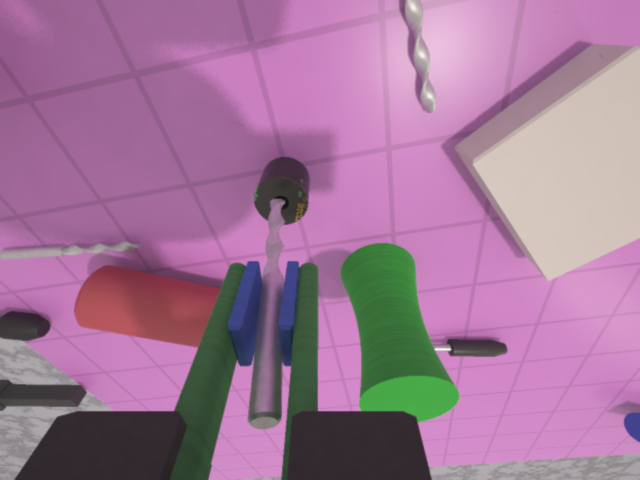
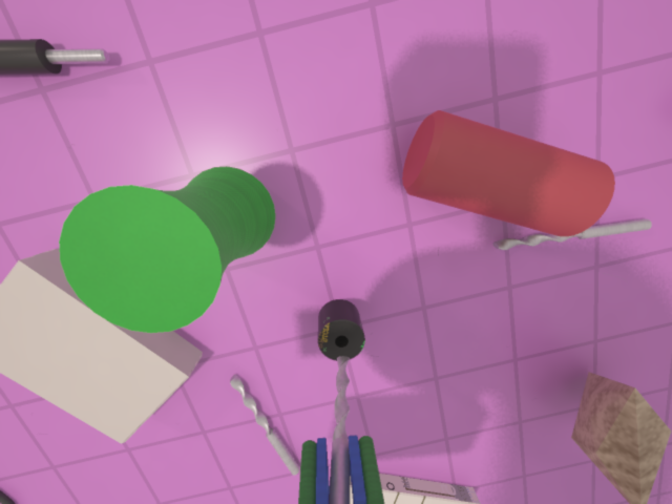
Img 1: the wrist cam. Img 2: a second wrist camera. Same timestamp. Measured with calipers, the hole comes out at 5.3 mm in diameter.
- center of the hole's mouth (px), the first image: (281, 202)
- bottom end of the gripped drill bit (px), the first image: (277, 201)
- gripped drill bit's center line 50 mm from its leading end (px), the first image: (269, 338)
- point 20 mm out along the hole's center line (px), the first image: (273, 237)
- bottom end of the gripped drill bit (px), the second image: (343, 358)
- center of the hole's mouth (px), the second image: (341, 341)
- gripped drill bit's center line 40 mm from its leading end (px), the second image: (340, 461)
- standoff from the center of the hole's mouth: 5.8 mm
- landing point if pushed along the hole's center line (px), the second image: (342, 349)
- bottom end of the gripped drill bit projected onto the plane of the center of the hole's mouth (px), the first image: (279, 193)
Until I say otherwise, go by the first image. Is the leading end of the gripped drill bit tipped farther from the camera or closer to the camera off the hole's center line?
farther
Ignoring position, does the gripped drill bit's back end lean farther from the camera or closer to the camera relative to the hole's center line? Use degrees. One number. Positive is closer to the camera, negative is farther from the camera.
+2
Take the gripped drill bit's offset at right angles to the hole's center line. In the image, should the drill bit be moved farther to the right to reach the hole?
Yes
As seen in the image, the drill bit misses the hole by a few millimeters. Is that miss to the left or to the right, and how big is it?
To the left, 1.1 mm
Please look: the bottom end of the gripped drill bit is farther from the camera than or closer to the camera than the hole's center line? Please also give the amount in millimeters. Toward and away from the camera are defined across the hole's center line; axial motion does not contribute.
closer, 3.3 mm
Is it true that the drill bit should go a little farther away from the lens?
Yes
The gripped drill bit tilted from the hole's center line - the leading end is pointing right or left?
left
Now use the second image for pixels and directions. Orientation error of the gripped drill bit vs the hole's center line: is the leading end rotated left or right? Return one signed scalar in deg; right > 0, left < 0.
+5
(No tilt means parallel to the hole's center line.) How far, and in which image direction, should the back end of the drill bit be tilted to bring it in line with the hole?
5° to the right
